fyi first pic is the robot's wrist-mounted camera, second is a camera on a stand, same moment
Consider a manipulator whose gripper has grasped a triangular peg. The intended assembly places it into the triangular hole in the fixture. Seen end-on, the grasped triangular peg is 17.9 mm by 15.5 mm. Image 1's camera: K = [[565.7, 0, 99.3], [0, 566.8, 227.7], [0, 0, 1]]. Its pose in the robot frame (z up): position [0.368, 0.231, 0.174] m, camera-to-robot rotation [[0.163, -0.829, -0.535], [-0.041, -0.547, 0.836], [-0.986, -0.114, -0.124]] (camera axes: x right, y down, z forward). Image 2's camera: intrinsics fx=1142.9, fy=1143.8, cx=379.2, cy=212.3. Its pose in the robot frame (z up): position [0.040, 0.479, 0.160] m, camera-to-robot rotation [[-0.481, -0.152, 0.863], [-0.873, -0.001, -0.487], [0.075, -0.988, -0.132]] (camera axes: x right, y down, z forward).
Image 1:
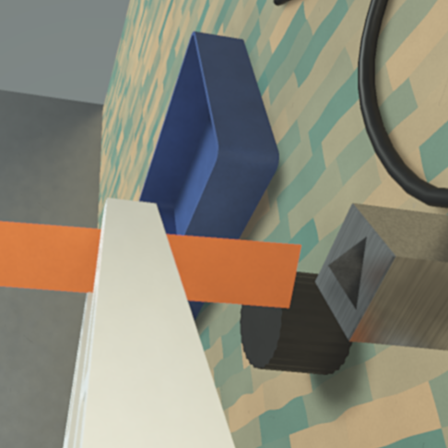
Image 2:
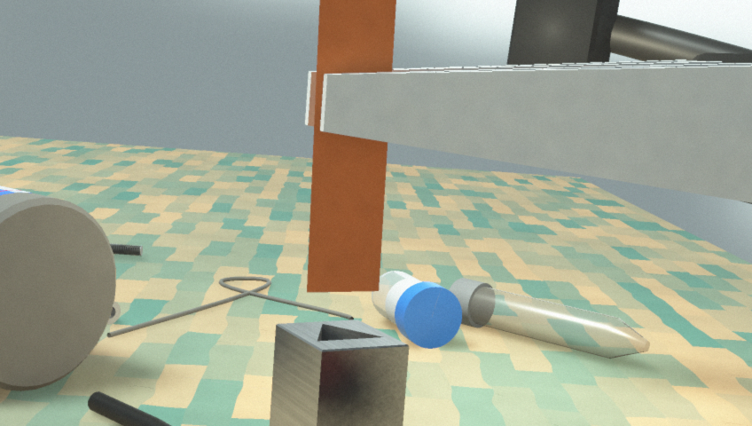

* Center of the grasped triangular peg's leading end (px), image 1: (289, 269)
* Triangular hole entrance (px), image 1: (349, 270)
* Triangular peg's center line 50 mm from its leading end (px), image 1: (104, 255)
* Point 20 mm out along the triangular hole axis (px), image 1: (277, 262)
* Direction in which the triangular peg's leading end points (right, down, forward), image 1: [1.00, 0.08, 0.02]
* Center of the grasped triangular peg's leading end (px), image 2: (338, 285)
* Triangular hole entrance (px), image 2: (341, 333)
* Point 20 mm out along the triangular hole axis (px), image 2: (347, 256)
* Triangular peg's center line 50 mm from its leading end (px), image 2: (349, 83)
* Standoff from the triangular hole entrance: 13.7 mm
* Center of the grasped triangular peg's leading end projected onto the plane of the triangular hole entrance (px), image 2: (334, 339)
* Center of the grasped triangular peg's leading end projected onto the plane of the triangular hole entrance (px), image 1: (336, 274)
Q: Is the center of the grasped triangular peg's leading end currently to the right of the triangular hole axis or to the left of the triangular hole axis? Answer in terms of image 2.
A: Left
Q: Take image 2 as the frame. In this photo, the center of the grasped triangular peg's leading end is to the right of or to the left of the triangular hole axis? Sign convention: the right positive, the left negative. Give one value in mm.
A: -1.5
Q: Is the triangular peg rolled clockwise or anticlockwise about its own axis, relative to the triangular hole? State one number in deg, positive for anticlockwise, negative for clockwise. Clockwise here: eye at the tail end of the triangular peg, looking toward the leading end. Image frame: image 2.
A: -15
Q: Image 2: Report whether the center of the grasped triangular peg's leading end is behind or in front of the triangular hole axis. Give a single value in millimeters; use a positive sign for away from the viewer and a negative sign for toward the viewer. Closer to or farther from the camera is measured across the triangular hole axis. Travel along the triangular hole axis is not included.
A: -6.1
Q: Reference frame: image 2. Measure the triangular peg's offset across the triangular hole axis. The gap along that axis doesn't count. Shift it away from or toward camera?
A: Away
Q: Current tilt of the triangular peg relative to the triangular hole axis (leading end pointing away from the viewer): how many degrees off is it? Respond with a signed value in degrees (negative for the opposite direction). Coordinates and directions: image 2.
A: +6
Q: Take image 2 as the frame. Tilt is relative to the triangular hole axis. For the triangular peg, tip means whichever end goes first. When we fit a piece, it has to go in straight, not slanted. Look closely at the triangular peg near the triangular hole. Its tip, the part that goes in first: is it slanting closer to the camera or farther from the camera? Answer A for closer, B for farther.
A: B
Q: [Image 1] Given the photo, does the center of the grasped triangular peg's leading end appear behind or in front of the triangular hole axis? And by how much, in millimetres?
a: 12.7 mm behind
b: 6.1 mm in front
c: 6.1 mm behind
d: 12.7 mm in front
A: c
